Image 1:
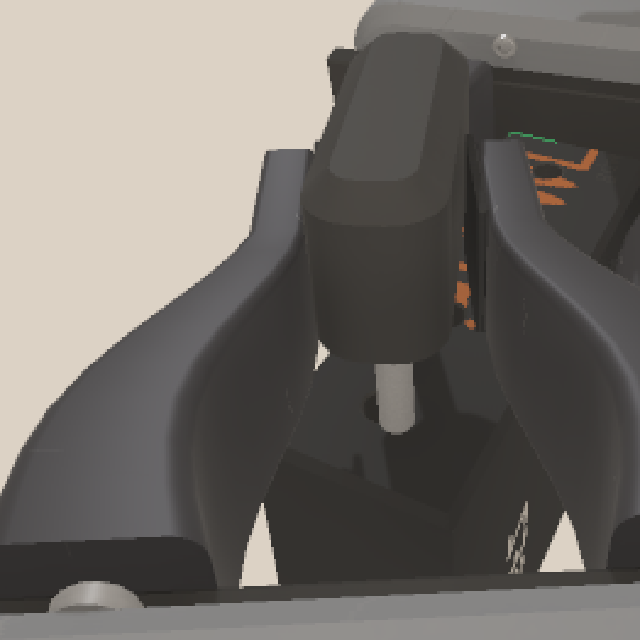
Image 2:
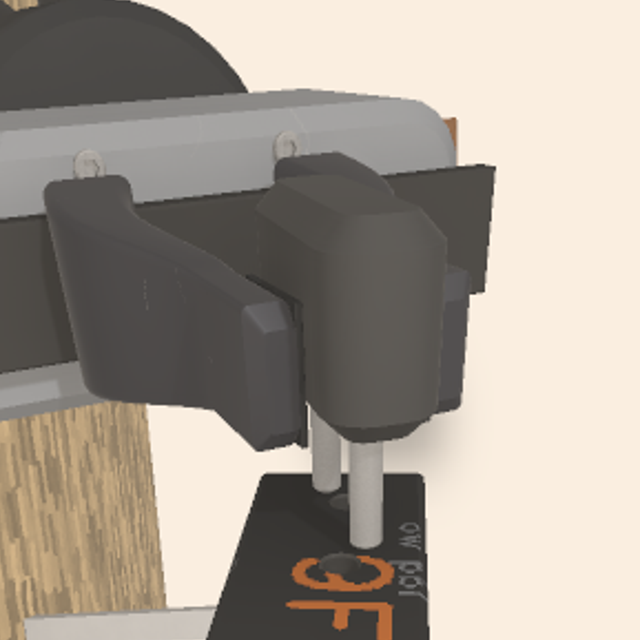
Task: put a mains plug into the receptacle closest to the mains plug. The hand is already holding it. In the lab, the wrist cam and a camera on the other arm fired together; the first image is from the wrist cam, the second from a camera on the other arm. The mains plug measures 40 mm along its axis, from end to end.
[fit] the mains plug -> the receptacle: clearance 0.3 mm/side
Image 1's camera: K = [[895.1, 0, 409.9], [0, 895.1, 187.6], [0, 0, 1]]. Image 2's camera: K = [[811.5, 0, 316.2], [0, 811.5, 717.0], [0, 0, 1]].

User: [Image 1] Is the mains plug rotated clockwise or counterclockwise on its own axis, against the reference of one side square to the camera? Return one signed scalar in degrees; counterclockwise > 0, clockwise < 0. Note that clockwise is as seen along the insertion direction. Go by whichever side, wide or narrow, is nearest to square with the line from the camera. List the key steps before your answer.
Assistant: Across its tip, its midline runs from (390, 365) to (422, 367)
Square to the camera, that would run from (390, 367) to (422, 365)
So it's rolled about 9° clockwise
Final answer: -9

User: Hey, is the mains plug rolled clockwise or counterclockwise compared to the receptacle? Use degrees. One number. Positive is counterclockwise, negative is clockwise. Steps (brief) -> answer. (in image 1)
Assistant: Across its tip, its midline runs from (390, 365) to (422, 367)
Matched to the receptacle, that would run from (392, 361) to (420, 371)
So it's rolled about 21° counterclockwise
Final answer: 21

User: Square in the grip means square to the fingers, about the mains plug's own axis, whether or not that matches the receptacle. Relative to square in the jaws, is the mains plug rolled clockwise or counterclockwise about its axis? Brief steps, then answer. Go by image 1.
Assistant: Across its tip, its midline runs from (390, 365) to (422, 367)
Square in the fingers, that would run from (390, 367) to (422, 365)
So it's rolled about 9° clockwise
Final answer: clockwise

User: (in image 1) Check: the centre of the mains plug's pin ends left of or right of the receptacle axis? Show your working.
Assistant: Tip at (406, 366), receptacle at (417, 356)
Gap along the axis ≈ 1.1 mm
Pushed straight in, it lands at (406, 372)
Its miss has a component of 11.0 px left
Scale that way ≈ 7.55 px/mm
Offset = 11.0 / 7.55 = 1.5 mm
Final answer: left

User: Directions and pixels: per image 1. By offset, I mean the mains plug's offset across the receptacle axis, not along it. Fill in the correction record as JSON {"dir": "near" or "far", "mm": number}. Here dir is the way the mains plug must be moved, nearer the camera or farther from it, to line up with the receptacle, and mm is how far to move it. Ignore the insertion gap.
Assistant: {"dir": "far", "mm": 2.7}

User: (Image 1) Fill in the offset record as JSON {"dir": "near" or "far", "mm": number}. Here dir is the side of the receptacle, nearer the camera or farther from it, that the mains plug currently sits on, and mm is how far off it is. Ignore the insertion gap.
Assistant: {"dir": "near", "mm": 2.7}
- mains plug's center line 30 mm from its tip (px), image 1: (396, 173)
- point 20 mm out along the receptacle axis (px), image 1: (412, 237)
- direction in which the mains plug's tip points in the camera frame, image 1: [0.03, 0.83, 0.56]
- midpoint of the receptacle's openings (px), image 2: (344, 530)
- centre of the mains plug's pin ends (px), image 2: (345, 514)
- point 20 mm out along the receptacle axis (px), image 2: (342, 387)
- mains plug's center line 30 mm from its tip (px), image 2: (341, 286)
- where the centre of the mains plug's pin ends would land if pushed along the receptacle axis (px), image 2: (345, 520)
